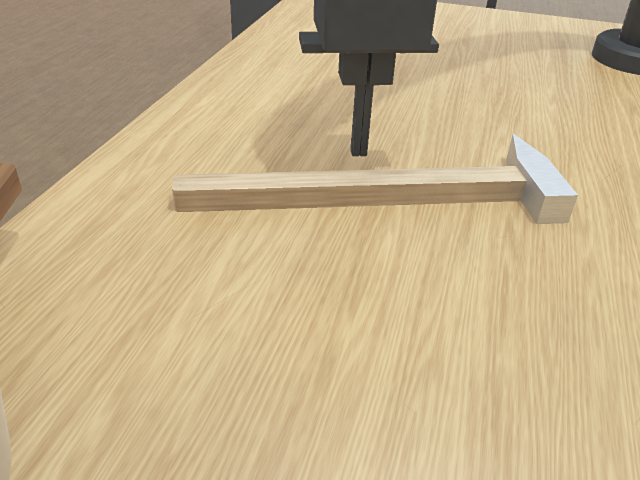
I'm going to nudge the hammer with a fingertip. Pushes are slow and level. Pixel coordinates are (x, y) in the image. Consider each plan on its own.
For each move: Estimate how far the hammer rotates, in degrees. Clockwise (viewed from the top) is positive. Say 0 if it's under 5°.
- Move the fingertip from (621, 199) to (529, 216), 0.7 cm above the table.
29
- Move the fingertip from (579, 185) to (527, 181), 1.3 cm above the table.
0
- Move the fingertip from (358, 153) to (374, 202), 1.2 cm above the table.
-19
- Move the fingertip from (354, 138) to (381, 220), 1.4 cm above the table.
-29
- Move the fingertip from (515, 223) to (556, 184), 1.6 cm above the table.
-23
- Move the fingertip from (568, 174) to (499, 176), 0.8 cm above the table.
-11
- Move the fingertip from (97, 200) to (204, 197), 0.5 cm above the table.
0
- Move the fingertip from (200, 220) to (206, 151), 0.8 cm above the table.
18
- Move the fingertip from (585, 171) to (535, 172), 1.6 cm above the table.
0
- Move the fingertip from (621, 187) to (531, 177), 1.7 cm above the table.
0
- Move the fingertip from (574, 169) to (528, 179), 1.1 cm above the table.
0
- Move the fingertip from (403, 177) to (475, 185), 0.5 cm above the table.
-12
